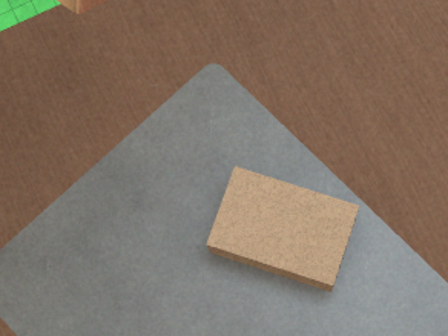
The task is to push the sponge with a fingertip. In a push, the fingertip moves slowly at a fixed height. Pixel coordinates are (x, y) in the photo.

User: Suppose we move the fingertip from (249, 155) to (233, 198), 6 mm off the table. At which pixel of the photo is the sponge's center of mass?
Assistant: (283, 229)

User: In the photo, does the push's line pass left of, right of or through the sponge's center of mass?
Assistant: Left of it

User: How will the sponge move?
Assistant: It slides, and turns counterclockwise by about 20° (seen from above).
